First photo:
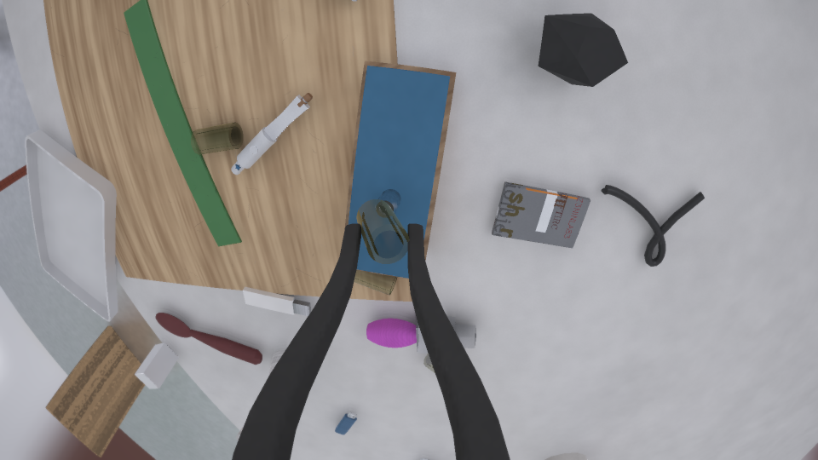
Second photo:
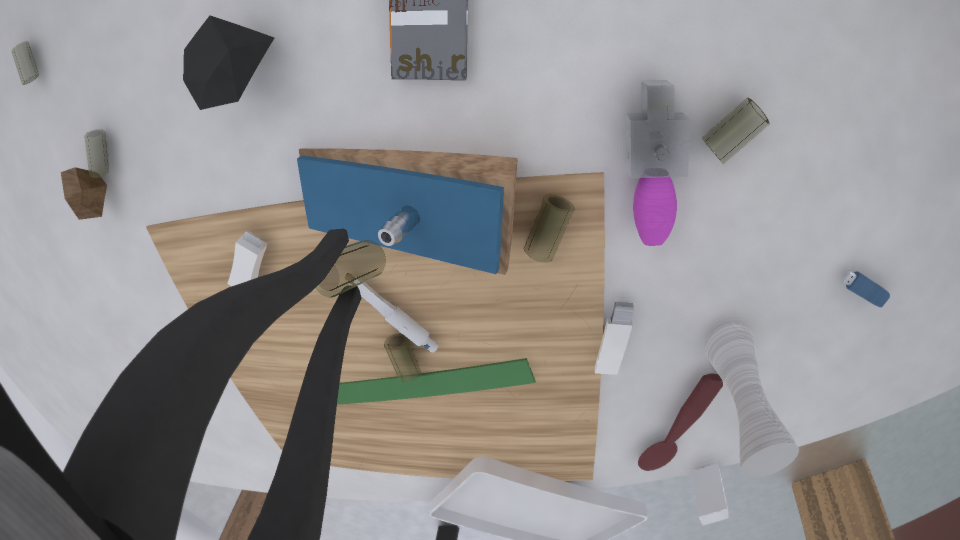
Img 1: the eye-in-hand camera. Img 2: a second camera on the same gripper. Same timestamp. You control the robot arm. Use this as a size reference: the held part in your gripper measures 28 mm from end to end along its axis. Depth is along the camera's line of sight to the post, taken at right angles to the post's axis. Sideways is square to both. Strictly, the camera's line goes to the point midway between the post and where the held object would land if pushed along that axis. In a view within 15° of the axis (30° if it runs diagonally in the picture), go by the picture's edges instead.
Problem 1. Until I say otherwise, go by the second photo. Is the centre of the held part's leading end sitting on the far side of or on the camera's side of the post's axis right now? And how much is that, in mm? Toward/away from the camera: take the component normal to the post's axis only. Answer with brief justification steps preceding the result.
The second photo: leading end at [369, 258], post at [386, 237]
The first photo: leading end at [374, 216], post at [384, 209]
Let g be the gap along the axis, d the offset away from the second photo's camera, and s the offset downward in the second photo
s ≈ 1.6 mm
In the second photo it looks 10.2 mm out along the axis: 0.7 g + 0.71 d = 10.2
In the first photo it looks -2.0 mm across the axis (right is positive): -0.93 d - 0.37 s = -2.0
Solving: g = 13.0 mm, d = 1.5 mm
Final answer: Far side, 1.5 mm

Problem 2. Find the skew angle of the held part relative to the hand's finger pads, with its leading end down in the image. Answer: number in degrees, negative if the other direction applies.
+14

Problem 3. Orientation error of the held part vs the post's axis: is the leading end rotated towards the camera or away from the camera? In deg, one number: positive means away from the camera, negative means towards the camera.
+16

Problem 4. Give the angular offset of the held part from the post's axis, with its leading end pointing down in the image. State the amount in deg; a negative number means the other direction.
+12
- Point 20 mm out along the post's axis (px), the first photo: [377, 222]
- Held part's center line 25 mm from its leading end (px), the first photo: [386, 241]
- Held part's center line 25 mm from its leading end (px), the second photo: [331, 273]
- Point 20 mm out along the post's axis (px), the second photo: [358, 263]
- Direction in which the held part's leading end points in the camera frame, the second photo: [0.30, -0.22, 0.93]
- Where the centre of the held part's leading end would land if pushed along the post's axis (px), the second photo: [386, 242]
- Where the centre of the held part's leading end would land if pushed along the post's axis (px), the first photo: [379, 208]
